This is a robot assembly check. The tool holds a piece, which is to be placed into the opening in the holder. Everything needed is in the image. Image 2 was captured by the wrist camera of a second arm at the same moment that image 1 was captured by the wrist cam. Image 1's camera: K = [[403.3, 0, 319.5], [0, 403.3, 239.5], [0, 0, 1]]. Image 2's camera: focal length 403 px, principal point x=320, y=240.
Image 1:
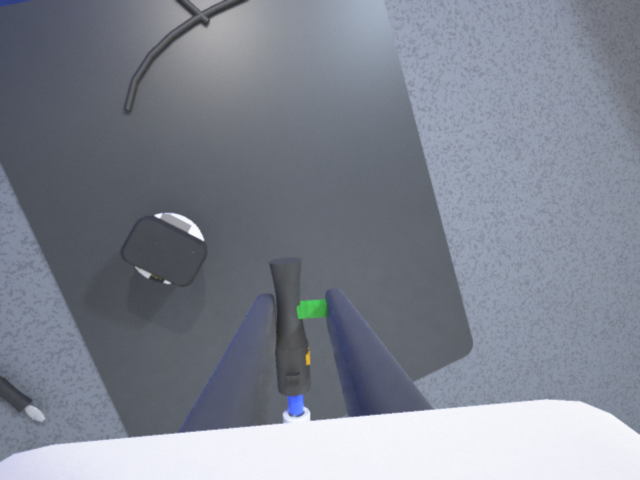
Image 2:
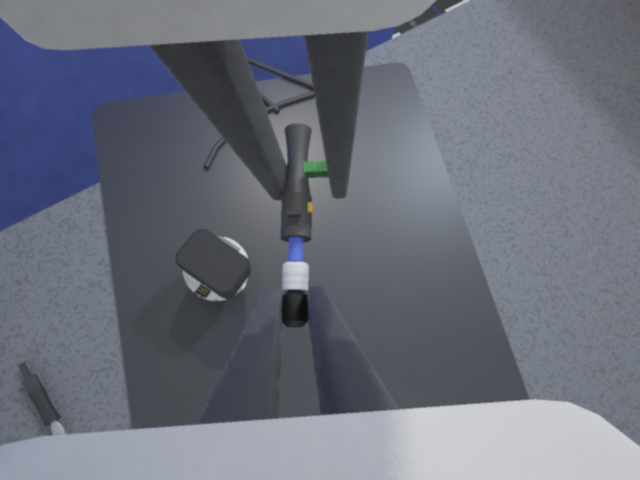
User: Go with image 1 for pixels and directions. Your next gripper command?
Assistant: It's lined up and straight, so guide it straight in.
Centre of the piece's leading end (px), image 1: x=296, y=410
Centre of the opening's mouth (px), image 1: x=296, y=412
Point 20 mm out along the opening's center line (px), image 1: x=292, y=362
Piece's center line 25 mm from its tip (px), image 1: x=291, y=347
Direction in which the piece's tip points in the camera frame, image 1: [0.06, 0.99, 0.15]
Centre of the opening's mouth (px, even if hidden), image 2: x=295, y=264
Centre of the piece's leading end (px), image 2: x=295, y=262
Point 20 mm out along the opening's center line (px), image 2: x=296, y=215
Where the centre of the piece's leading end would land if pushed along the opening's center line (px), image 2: x=295, y=264
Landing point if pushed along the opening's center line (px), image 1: x=296, y=412
